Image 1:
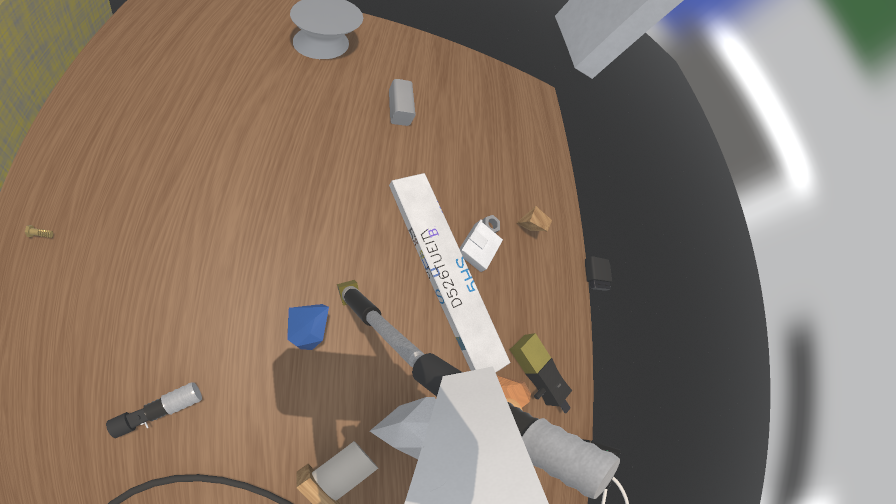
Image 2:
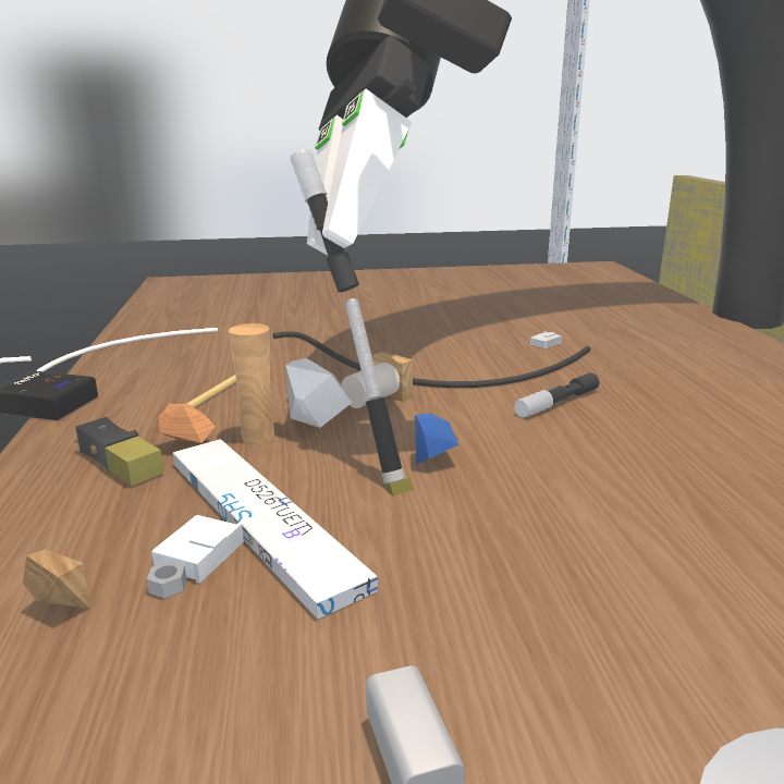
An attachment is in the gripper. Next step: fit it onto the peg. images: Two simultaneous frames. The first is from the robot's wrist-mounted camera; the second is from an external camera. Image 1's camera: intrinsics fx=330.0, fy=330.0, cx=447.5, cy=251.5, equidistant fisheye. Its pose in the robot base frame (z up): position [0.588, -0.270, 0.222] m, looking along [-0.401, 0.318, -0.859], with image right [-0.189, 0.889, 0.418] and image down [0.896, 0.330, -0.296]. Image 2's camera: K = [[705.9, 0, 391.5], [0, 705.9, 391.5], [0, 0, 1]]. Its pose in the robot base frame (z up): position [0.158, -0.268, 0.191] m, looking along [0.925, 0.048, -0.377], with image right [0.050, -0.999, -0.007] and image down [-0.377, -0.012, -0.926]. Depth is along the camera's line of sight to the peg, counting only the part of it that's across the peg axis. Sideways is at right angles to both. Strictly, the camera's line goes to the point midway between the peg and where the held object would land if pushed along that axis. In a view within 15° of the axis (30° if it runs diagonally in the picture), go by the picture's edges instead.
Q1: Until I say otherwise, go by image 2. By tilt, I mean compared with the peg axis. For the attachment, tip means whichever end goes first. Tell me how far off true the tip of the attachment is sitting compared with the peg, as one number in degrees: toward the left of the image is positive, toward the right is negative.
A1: -6°
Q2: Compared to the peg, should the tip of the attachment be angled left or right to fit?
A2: Left.
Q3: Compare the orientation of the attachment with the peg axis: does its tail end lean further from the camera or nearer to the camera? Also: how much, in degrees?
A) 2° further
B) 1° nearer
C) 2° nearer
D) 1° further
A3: C
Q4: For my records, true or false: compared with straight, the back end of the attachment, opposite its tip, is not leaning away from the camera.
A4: True
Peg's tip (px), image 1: [418, 360]
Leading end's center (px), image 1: [425, 367]
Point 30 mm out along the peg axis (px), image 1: [454, 393]
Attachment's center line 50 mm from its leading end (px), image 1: [512, 425]
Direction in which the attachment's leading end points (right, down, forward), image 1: [-0.61, -0.15, 0.78]
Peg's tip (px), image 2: [351, 299]
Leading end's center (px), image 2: [348, 288]
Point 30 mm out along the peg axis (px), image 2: [339, 251]
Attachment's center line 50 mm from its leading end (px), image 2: [320, 211]
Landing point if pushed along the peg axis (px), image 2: [351, 299]
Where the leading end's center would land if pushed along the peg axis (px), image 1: [418, 360]
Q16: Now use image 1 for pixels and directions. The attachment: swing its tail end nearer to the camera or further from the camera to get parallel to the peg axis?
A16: Nearer
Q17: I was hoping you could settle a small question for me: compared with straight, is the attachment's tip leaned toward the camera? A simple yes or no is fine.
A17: Yes
